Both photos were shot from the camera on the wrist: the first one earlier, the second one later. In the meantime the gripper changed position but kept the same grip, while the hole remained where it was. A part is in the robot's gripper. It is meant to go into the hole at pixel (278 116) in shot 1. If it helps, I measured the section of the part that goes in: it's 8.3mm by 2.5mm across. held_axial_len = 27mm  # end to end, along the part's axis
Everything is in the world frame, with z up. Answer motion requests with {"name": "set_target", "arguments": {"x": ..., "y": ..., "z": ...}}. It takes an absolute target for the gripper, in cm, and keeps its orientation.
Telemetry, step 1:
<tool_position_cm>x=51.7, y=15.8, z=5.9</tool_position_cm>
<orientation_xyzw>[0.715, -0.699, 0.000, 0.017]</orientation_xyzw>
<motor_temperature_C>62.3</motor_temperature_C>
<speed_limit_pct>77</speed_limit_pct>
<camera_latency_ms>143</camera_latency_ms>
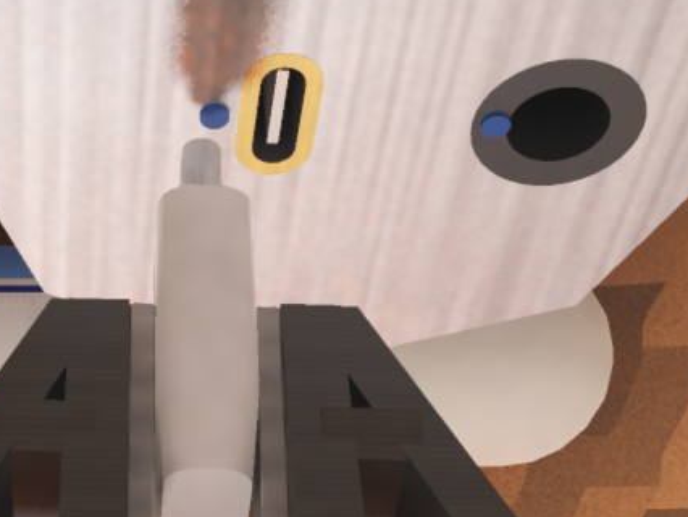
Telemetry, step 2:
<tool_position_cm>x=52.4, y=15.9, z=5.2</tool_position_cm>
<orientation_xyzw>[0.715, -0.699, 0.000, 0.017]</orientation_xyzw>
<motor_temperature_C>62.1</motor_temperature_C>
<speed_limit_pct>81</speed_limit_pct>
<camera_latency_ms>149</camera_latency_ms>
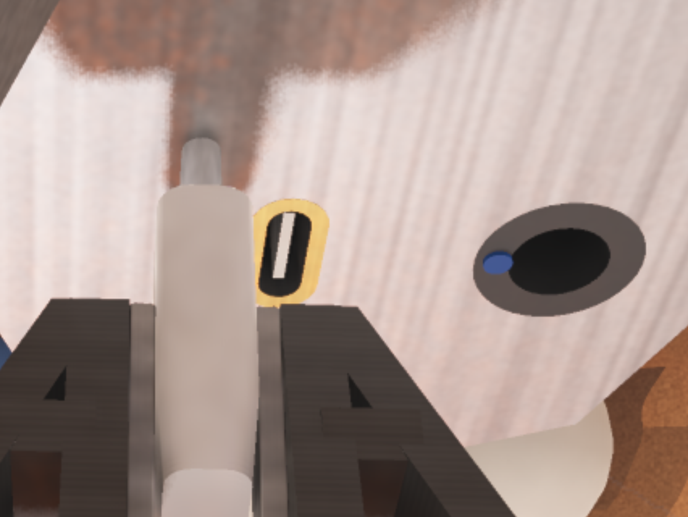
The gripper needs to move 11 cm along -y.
{"name": "set_target", "arguments": {"x": 52.4, "y": 4.9, "z": 5.2}}

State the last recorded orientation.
[0.715, -0.699, 0.000, 0.017]

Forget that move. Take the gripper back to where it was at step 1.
{"name": "set_target", "arguments": {"x": 51.7, "y": 15.8, "z": 5.9}}
